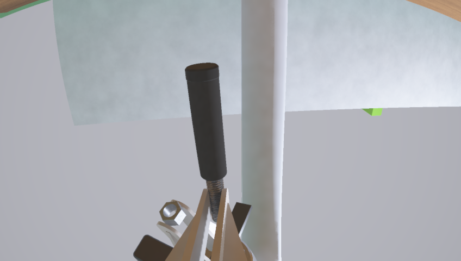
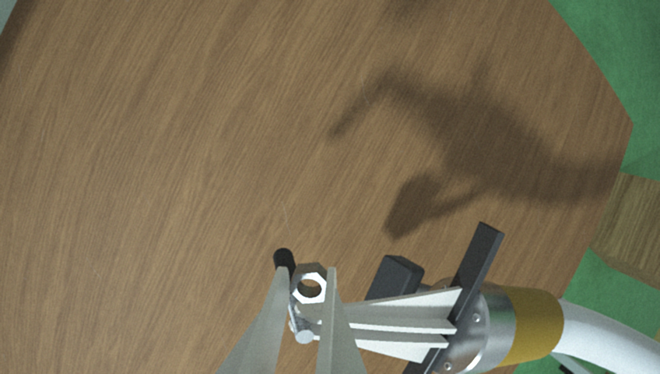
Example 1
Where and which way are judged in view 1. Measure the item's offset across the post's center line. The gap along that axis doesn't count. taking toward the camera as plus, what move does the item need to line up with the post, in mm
+17 mm

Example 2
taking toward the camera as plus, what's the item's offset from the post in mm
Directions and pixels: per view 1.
-17 mm

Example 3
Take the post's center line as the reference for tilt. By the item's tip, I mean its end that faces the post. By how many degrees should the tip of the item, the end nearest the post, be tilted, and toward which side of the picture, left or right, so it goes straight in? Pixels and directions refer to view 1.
15.7° to the right

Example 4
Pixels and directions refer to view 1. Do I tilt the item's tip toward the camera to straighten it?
No.

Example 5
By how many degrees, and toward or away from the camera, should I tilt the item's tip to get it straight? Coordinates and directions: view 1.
9.0 degrees, away from the camera.

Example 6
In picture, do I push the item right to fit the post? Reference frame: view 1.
Yes

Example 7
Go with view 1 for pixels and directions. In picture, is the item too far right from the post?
No
